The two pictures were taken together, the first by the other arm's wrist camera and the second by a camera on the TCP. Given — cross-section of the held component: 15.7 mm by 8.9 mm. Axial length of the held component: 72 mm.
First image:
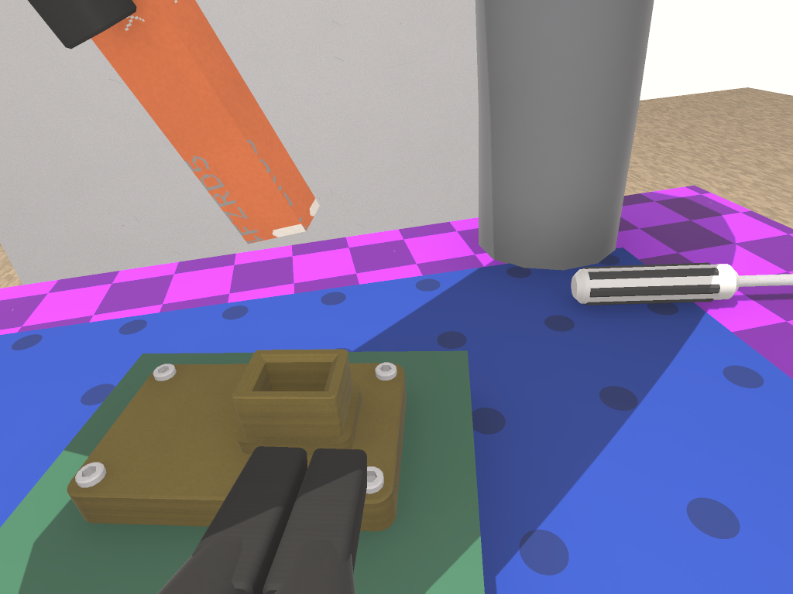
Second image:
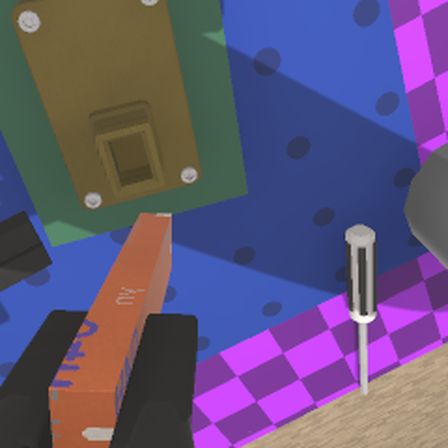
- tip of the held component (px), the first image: x=283, y=225
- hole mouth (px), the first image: x=292, y=371
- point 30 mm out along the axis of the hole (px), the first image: x=268, y=269
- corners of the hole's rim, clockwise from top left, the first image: x=264, y=357, x=331, y=357, x=322, y=386, x=250, y=387
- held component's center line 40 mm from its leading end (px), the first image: x=159, y=43
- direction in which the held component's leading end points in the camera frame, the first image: [0.39, 0.69, 0.62]
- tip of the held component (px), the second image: x=156, y=239
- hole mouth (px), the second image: x=131, y=163
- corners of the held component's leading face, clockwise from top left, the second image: x=140, y=212, x=171, y=213, x=172, y=265, x=141, y=264
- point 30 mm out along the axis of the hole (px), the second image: x=140, y=210
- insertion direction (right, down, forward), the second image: [-0.21, -0.48, 0.85]
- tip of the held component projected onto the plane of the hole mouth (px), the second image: x=142, y=172
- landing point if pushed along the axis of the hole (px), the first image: x=312, y=364
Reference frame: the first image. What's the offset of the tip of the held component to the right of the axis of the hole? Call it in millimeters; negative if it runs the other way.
+5.3
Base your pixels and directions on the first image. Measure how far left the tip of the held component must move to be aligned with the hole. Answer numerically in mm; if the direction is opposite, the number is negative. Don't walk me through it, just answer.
+5.3
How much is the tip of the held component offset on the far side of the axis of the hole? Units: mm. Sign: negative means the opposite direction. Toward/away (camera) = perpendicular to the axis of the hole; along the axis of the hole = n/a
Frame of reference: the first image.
+0.8
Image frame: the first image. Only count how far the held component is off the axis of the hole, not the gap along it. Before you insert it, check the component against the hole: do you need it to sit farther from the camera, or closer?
Closer
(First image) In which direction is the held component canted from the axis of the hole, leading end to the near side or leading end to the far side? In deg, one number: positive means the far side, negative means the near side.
+4.1
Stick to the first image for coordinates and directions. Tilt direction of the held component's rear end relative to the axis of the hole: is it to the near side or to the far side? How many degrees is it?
near side, 4.1°
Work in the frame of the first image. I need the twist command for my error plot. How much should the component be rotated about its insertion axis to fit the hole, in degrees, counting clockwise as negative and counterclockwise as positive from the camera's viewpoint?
12.1°
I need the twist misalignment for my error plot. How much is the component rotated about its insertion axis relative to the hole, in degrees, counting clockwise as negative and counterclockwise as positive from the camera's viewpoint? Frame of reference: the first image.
-12.1°
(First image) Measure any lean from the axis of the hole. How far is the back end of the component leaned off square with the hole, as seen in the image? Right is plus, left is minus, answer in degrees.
-21.0°
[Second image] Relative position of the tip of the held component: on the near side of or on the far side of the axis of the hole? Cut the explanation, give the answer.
far side
